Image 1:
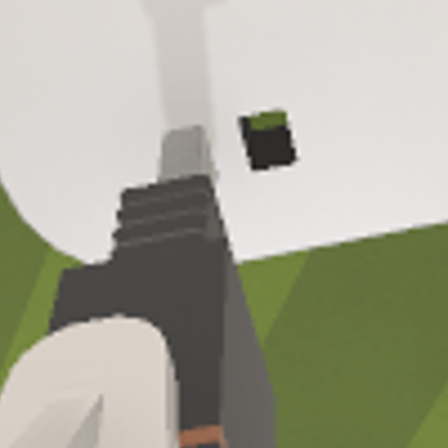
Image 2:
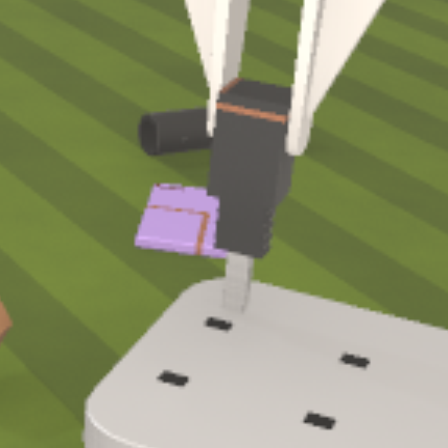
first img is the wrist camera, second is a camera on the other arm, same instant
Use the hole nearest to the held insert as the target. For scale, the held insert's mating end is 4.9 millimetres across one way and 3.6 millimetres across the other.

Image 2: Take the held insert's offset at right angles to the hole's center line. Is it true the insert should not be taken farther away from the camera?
Yes
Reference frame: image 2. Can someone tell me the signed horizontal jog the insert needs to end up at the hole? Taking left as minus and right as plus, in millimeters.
-2.9 mm
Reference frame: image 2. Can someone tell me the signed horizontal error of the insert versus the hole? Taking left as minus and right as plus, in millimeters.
+2.9 mm
